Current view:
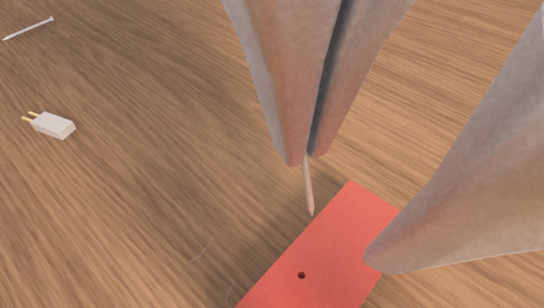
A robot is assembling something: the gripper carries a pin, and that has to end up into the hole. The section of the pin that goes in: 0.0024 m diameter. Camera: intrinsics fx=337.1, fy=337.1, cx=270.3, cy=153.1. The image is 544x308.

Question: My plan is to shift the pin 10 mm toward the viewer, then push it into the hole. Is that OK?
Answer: No. Swing the pin's top 13.6° to the right and 17.2° toward the viewer, pivoting on its tip. Then make that move, and guide it straight in.
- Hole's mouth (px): (301, 275)
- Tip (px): (312, 215)
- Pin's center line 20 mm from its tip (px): (305, 167)
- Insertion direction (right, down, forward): [0.00, 0.66, 0.75]
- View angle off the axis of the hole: 22.1°
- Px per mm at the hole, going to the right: 2.6
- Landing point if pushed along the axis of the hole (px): (305, 252)
